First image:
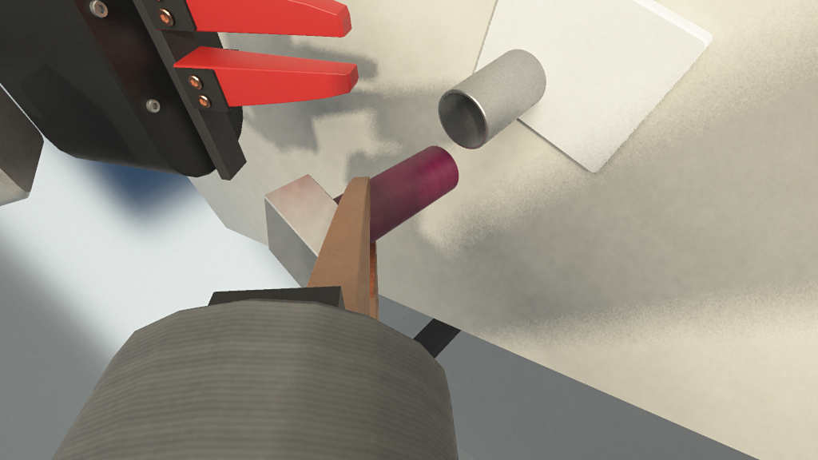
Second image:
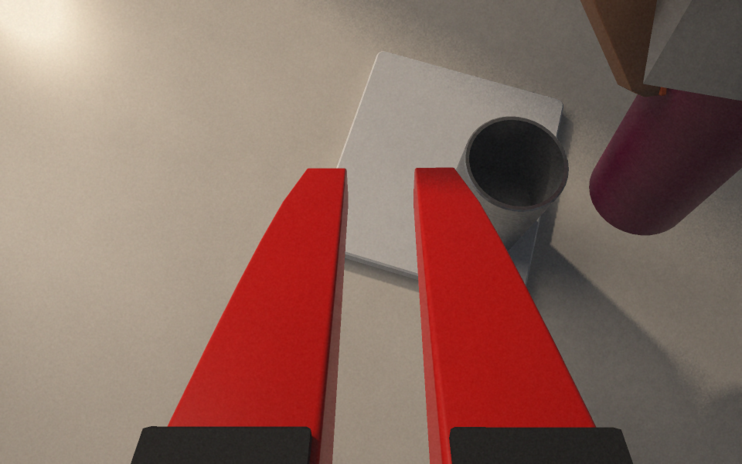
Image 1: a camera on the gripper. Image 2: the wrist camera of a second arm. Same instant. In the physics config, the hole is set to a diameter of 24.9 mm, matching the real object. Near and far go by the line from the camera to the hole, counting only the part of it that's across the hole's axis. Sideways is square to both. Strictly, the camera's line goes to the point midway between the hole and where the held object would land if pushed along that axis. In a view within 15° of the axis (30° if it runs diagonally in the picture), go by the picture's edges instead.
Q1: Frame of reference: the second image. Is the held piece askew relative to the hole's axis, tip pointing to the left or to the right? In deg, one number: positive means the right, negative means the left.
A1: 7

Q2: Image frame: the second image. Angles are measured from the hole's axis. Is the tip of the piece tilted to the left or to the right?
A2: The tip is tilted to the right.

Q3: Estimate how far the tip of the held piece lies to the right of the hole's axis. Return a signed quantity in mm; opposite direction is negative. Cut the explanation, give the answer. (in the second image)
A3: 27.1

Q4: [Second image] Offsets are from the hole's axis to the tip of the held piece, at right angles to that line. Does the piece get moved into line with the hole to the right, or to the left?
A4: left
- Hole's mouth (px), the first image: (461, 121)
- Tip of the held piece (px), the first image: (439, 168)
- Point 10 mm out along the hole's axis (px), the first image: (446, 132)
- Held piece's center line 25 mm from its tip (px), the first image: (403, 190)
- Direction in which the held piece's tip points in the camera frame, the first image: [0.69, -0.48, 0.54]
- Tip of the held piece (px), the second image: (639, 190)
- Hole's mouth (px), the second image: (516, 161)
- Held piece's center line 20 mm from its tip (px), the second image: (670, 152)
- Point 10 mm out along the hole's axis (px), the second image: (528, 143)
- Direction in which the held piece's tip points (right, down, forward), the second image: [0.11, 0.34, 0.93]
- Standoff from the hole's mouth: 4.5 mm
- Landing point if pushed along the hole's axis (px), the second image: (630, 197)
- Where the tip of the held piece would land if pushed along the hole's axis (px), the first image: (445, 164)

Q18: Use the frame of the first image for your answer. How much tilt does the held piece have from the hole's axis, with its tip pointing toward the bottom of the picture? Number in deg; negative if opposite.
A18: 5
